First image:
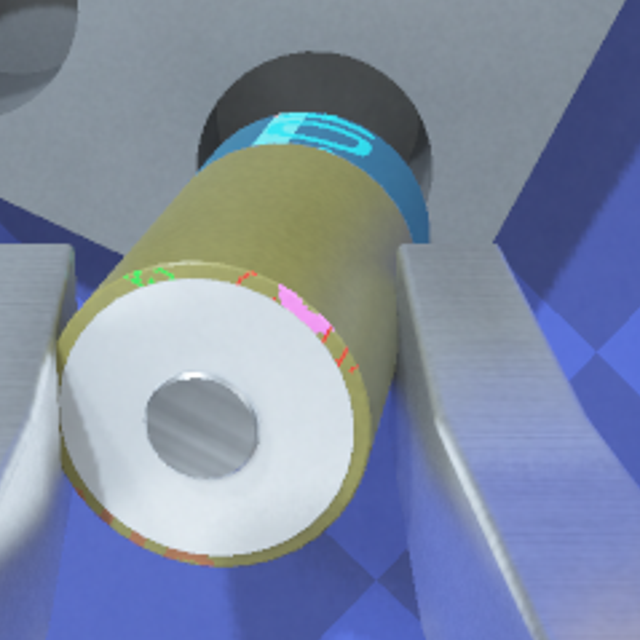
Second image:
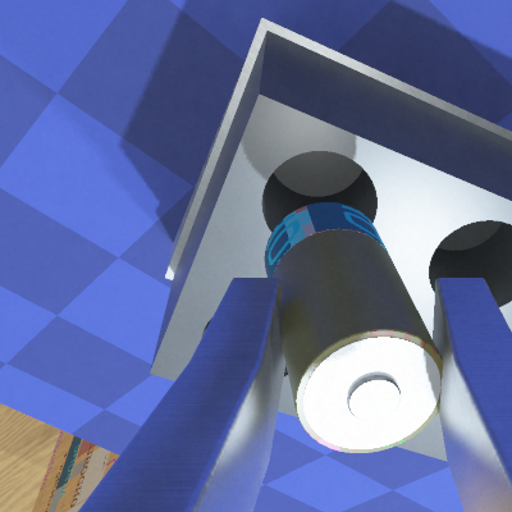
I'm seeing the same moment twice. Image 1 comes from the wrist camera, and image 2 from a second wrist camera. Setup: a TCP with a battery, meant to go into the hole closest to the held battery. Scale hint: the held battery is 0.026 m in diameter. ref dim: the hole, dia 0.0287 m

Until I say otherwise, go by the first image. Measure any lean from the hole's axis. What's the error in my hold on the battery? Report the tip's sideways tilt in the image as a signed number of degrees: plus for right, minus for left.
8°
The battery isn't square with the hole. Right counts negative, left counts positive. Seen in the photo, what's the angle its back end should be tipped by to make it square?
-8°
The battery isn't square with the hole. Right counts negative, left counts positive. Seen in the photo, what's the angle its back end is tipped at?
8°
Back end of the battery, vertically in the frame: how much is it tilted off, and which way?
2°, down
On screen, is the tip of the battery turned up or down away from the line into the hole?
up
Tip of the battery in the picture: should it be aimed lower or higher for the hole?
lower
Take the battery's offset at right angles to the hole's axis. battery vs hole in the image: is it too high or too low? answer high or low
low
